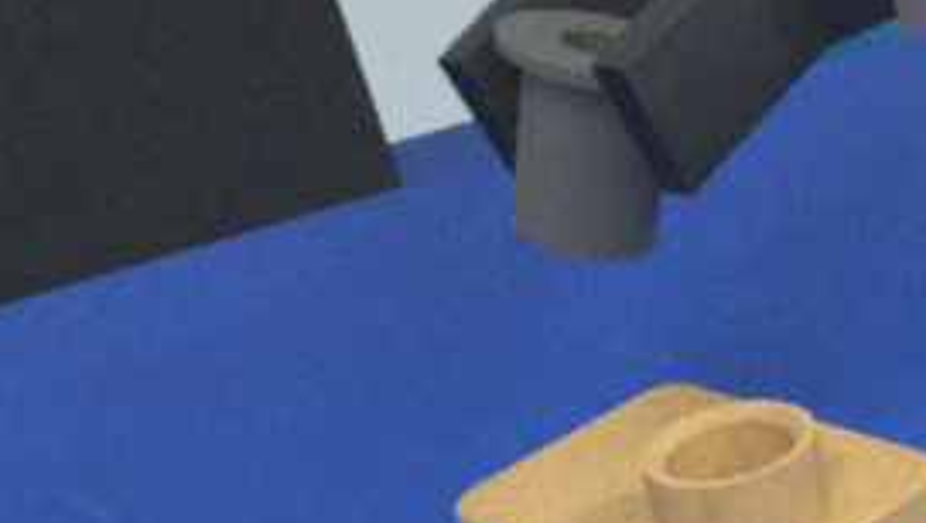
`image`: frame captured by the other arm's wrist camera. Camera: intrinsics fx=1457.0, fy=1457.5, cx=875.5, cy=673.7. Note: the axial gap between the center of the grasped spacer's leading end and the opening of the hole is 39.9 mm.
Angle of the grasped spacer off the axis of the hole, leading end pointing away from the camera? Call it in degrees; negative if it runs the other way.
6

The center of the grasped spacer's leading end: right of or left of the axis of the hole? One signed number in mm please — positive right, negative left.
-14.2

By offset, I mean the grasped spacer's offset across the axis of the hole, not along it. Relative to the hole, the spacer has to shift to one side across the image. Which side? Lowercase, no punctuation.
right

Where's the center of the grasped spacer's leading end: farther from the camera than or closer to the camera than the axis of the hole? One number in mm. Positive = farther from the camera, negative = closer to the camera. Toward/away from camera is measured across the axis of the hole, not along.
7.8

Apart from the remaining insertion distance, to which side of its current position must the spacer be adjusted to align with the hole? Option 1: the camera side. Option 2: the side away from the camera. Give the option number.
1
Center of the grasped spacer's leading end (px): (585, 230)
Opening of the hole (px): (727, 442)
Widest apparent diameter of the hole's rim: 134 px
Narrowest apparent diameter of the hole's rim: 59 px
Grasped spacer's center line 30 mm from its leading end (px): (601, 44)
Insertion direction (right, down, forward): [0.16, 0.80, 0.58]
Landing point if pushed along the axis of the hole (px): (645, 442)
